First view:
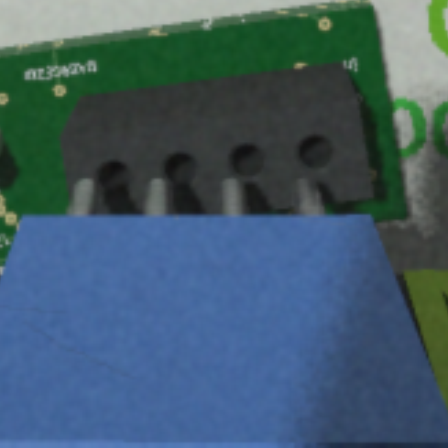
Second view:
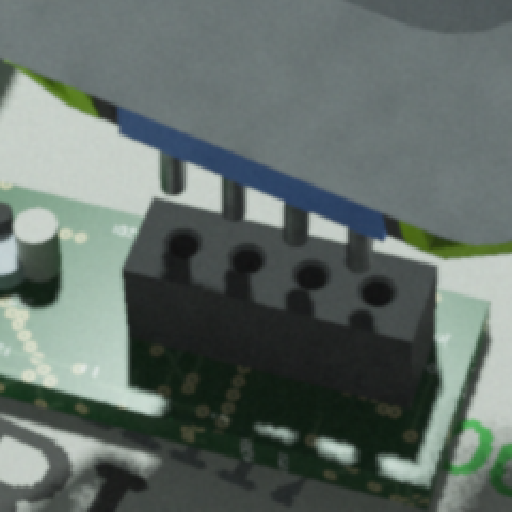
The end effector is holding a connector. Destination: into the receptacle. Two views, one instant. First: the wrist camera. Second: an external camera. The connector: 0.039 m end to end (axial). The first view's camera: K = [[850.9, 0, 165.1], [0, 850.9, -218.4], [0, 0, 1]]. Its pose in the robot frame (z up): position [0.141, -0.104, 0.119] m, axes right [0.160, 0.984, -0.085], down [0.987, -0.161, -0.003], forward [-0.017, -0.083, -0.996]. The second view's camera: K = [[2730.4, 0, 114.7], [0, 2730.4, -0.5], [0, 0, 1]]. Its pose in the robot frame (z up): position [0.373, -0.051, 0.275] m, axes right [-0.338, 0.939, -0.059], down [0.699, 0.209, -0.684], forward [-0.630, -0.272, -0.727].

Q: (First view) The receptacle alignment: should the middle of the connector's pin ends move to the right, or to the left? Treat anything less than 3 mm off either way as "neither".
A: neither

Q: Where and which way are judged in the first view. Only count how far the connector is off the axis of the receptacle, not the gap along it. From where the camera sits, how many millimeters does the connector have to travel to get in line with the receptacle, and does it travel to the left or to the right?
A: 2 mm, to the right

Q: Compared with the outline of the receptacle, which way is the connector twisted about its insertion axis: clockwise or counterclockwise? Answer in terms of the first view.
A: It's twisted clockwise.

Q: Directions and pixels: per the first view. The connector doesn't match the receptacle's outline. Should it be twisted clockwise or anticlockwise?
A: anticlockwise

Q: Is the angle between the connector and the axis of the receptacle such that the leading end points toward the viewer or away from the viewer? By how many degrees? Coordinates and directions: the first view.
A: 2.0° toward
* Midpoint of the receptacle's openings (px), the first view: [214, 167]
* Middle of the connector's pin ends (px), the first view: [195, 192]
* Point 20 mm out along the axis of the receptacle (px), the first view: [208, 261]
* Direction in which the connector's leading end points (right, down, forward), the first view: [0.03, -0.04, 1.00]
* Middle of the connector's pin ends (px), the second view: [264, 223]
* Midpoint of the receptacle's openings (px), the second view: [279, 267]
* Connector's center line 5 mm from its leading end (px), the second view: [265, 198]
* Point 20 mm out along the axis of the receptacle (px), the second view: [276, 158]
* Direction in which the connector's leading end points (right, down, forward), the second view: [0.03, 0.64, 0.77]
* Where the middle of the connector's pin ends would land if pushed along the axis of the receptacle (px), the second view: [265, 260]
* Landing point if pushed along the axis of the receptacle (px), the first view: [198, 164]
